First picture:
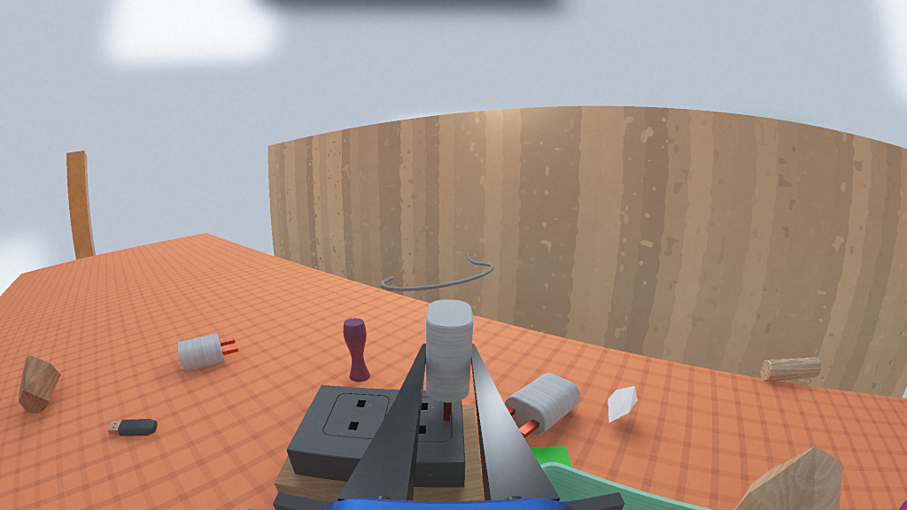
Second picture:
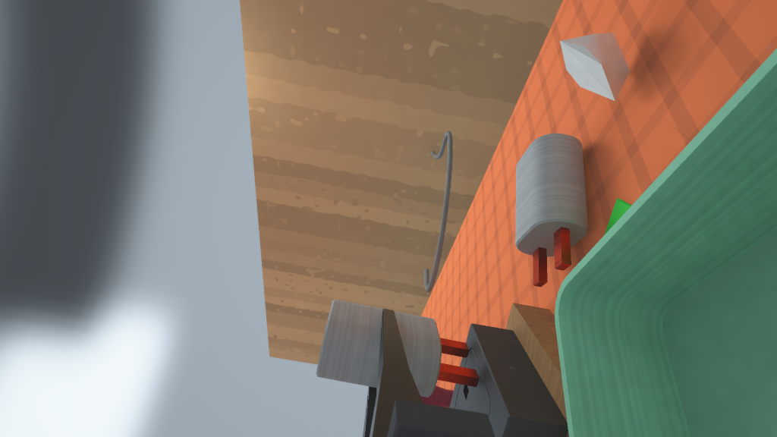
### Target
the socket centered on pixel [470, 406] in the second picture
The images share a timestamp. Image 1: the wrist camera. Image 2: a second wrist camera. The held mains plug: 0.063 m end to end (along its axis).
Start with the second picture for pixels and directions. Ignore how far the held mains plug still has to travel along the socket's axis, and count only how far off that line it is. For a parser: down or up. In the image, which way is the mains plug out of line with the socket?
up

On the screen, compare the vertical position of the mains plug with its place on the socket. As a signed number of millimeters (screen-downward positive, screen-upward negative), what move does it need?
+17 mm

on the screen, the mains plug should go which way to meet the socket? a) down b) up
a
